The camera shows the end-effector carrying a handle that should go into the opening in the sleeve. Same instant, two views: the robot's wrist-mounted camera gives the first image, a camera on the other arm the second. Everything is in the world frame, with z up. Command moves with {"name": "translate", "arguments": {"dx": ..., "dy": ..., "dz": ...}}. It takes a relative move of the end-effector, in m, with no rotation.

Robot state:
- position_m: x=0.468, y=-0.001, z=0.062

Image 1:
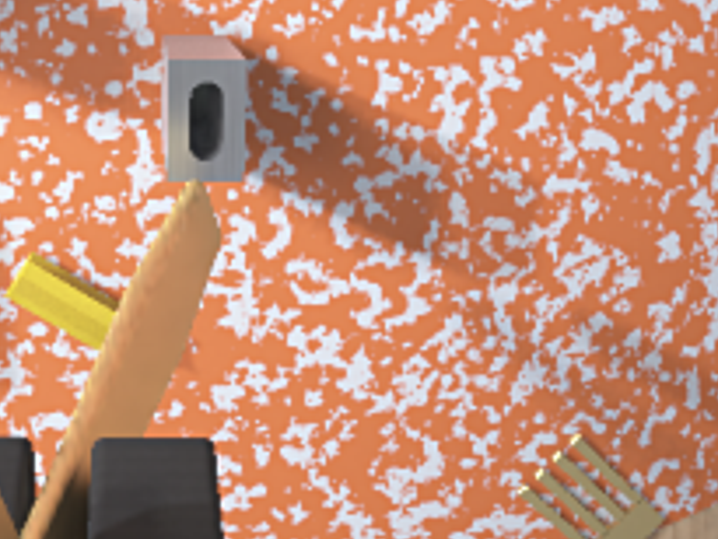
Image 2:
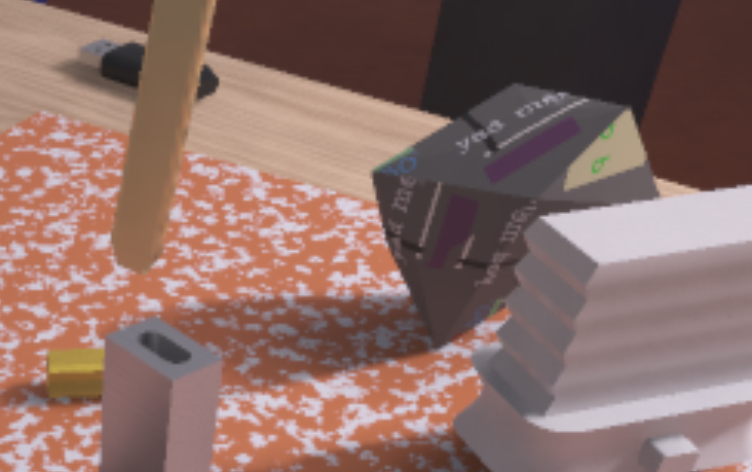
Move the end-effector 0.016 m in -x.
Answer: {"name": "translate", "arguments": {"dx": -0.016, "dy": 0.000, "dz": 0.000}}
